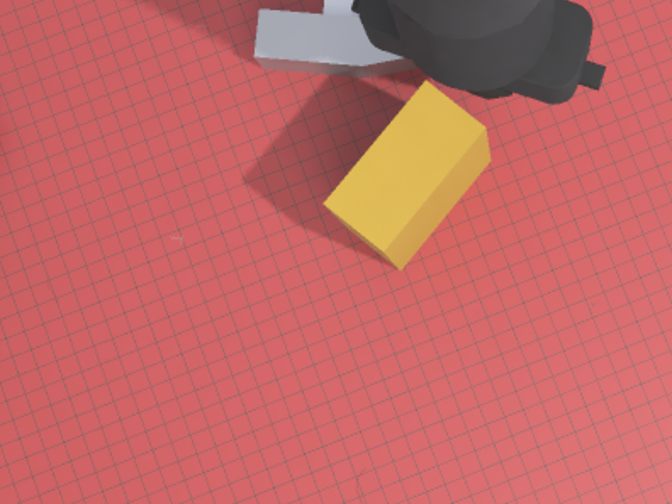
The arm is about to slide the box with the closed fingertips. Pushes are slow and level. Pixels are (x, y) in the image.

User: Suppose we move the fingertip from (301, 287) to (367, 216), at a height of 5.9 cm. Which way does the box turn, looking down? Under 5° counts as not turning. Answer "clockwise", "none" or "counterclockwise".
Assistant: none
